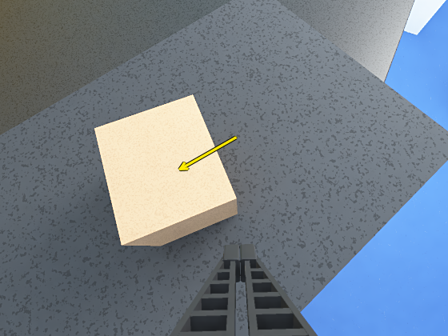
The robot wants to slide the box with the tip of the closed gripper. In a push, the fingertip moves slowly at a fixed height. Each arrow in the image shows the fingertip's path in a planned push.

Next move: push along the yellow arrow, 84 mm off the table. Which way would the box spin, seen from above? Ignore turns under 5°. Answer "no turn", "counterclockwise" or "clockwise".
clockwise

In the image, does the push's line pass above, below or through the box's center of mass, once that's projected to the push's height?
Below it

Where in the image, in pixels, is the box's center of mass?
(175, 176)

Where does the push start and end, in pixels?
From (235, 137) to (180, 169)
